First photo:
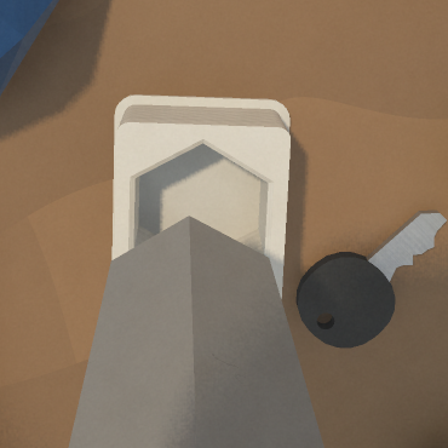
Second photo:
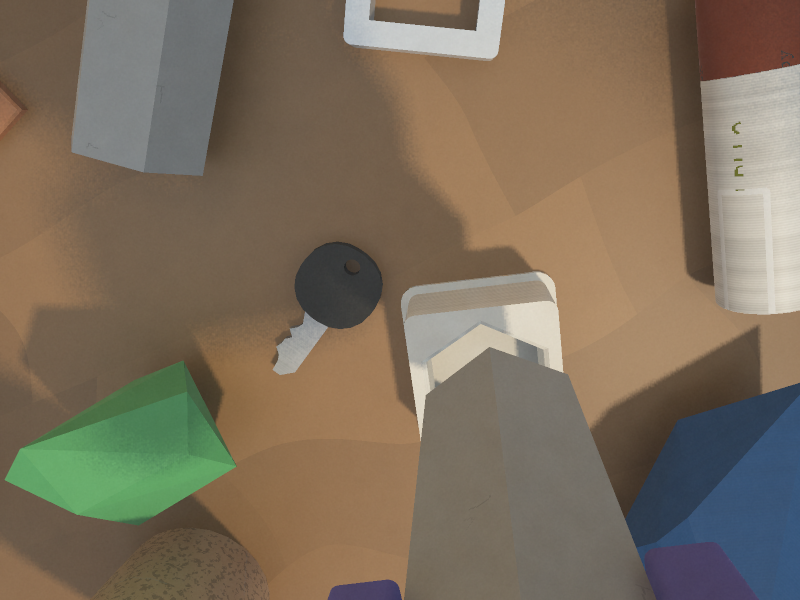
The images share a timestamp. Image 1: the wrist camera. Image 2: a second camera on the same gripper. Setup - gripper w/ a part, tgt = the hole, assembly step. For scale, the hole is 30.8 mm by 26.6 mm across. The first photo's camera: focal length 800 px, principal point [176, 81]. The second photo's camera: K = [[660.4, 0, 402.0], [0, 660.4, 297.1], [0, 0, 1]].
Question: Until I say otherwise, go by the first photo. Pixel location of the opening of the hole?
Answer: [200, 219]

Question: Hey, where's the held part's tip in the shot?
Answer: [191, 302]

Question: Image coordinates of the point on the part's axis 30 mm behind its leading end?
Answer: [193, 400]

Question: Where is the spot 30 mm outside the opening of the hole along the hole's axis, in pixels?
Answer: [202, 281]

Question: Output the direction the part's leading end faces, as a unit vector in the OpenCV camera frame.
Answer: [0.01, -0.16, 0.99]

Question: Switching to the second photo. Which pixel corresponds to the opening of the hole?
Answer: [488, 388]

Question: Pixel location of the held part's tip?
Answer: [502, 421]

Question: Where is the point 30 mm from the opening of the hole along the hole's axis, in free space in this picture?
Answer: [496, 454]

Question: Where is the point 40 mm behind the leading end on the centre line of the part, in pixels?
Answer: [521, 566]

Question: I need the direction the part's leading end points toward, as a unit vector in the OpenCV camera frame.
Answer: [0.08, -0.29, 0.95]

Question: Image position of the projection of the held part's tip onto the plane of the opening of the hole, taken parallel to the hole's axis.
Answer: [493, 367]

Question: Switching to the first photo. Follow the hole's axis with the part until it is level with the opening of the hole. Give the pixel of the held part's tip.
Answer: [190, 243]

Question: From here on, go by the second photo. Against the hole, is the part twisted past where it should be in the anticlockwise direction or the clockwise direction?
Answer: anticlockwise

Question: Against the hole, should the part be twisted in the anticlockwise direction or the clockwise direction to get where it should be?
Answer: clockwise

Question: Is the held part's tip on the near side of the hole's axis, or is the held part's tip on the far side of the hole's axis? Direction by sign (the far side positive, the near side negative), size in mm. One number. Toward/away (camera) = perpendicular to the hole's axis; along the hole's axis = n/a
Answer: -5.1

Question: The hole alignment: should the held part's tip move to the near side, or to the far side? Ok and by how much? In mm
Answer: Far side, 5.1 mm

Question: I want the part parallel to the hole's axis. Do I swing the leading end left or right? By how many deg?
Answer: Left, 1 deg
